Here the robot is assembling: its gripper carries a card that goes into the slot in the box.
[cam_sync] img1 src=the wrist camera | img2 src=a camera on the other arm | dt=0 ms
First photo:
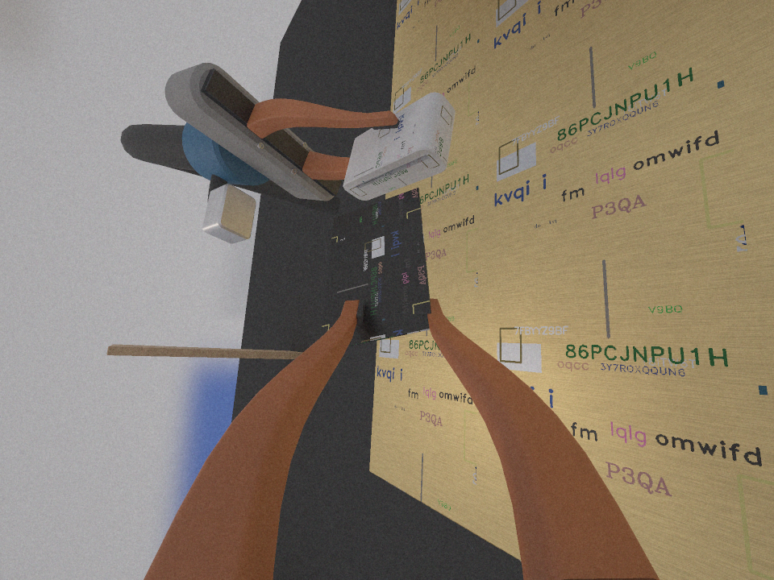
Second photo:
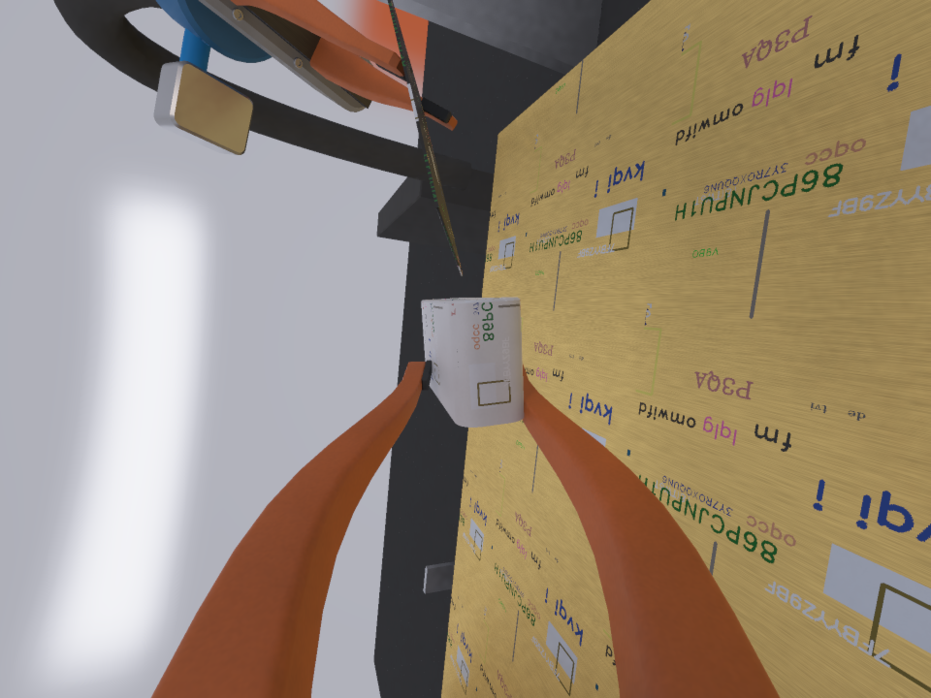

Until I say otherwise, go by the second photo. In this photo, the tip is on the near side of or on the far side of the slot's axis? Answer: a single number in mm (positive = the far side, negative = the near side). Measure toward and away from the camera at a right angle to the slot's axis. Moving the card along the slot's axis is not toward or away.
-7.5
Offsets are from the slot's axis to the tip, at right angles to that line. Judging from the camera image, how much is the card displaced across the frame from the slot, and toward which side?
2.4 mm toward the right
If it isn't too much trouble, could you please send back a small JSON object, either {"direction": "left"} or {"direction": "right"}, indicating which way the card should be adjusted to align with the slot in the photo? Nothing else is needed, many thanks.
{"direction": "left"}
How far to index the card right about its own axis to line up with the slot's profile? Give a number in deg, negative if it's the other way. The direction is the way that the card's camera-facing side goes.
+17.8
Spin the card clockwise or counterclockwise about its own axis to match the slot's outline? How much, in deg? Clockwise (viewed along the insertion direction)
17.8° counterclockwise
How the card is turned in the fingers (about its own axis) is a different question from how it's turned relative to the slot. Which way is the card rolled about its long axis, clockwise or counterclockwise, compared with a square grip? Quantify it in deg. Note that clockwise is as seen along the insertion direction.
23.2° counterclockwise
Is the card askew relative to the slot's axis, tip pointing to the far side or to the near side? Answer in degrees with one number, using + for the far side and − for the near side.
-18.9
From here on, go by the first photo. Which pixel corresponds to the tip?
(374, 203)
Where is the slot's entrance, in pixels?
(388, 173)
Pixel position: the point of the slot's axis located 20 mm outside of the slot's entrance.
(382, 204)
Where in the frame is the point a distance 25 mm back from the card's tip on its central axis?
(374, 236)
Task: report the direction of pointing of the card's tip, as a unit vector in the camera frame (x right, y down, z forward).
[-0.01, -0.83, 0.55]
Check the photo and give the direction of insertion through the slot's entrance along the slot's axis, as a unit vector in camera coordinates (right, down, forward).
[0.18, -0.95, 0.26]
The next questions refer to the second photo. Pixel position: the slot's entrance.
(448, 299)
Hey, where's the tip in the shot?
(452, 248)
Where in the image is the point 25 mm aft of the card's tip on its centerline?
(436, 183)
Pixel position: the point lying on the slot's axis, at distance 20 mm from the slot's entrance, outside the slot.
(445, 243)
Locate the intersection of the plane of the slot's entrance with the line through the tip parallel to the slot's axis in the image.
(455, 299)
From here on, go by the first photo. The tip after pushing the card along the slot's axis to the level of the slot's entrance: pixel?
(380, 178)
